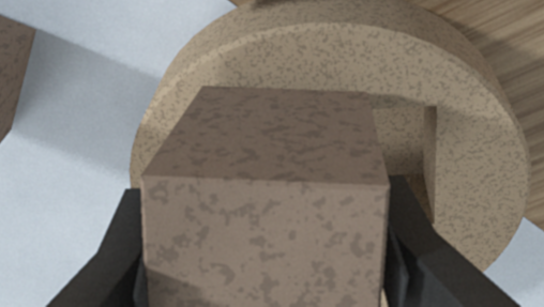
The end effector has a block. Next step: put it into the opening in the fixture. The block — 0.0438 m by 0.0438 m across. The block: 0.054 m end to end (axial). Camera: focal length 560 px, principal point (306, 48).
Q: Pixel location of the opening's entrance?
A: (358, 172)
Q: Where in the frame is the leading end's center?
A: (283, 163)
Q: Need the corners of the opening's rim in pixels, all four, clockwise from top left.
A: (273, 115), (437, 105), (434, 223), (291, 230)
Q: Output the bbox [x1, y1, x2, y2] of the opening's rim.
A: [273, 105, 437, 230]
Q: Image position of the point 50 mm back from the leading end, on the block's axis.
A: (264, 278)
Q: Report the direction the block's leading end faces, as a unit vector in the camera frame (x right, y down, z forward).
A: [0.03, -0.24, 0.97]
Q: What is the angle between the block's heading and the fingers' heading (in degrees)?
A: 14.3 degrees
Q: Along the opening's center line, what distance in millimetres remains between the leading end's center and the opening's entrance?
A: 9.7 mm
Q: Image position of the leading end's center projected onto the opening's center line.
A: (360, 195)
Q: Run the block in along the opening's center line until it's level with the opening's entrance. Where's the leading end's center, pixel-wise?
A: (285, 141)
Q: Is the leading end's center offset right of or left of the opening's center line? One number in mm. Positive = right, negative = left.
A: -21.7
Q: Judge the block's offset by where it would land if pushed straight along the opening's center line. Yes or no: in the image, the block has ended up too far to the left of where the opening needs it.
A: Yes
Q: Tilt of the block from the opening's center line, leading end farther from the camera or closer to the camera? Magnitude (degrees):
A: farther, 15.4 degrees
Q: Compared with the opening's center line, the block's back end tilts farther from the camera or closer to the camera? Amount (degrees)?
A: closer, 15.4 degrees
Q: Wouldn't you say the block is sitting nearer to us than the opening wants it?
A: Yes
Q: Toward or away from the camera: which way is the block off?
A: Toward the camera
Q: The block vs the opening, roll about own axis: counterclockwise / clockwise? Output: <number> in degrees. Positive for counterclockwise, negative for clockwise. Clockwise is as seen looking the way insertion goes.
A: -6.7
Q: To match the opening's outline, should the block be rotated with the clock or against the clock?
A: against
